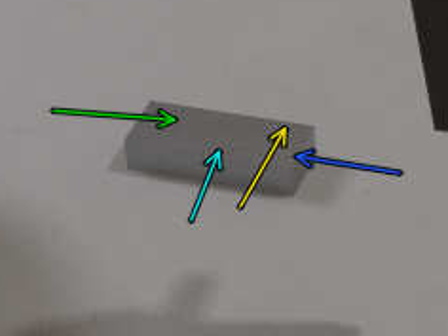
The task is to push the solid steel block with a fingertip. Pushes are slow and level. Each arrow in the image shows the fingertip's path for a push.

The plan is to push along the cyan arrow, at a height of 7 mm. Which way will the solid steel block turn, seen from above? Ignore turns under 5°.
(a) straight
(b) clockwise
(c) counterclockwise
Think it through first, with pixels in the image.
The push goes from (191, 220) to (218, 151).
In the image, it goes mostly up.
The center of mass is at (220, 147).
The push's line passes through the center of mass.
Pushing up, through the center of mass, slides it with almost no turn.
Answer: a
